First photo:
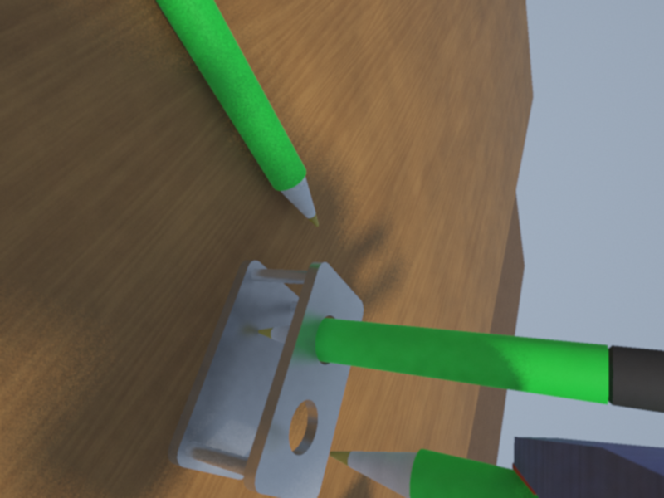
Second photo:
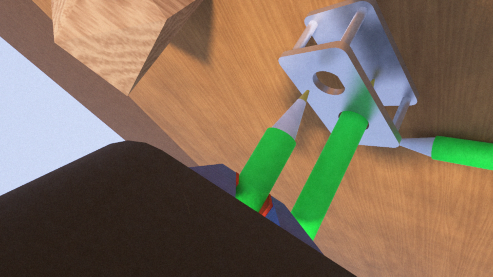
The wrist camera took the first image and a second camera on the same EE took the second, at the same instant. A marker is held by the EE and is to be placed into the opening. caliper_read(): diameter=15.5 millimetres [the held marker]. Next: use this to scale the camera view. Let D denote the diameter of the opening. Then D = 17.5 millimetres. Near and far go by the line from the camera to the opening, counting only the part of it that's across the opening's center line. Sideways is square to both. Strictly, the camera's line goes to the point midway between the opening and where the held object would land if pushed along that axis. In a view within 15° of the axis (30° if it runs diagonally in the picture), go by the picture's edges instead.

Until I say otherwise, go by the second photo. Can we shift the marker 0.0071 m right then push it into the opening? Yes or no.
Yes. It's already straight, so go ahead.
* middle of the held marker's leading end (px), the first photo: (330, 453)
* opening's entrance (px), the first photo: (304, 427)
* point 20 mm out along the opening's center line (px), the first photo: (358, 440)
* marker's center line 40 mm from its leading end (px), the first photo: (455, 486)
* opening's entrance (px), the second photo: (328, 83)
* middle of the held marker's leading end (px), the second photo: (308, 90)
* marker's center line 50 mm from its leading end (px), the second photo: (259, 174)
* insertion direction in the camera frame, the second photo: [0.50, -0.80, 0.34]
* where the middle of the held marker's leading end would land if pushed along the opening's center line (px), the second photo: (316, 76)
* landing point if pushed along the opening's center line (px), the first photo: (305, 447)
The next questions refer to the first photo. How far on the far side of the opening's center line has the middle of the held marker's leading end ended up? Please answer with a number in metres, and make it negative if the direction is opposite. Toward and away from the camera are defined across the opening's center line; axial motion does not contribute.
0.0041
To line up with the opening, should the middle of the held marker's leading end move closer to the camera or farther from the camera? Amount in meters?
closer, 0.0041 m
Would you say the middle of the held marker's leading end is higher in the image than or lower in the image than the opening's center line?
lower
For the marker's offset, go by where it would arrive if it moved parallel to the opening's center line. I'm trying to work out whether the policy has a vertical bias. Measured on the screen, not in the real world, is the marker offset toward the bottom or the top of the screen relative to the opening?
Bottom
